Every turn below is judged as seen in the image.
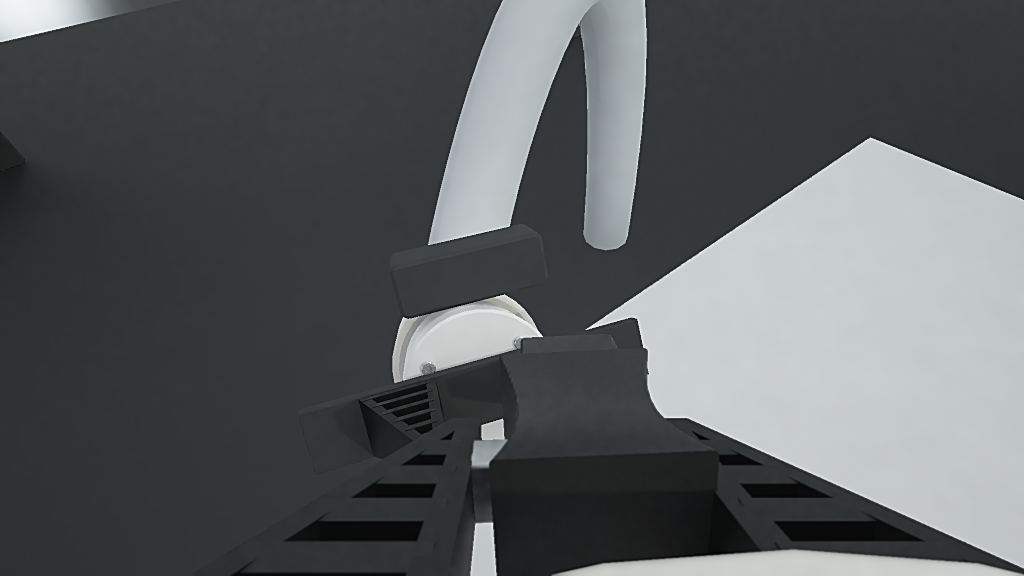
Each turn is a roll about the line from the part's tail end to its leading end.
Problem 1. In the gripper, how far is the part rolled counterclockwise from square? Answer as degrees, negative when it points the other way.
3
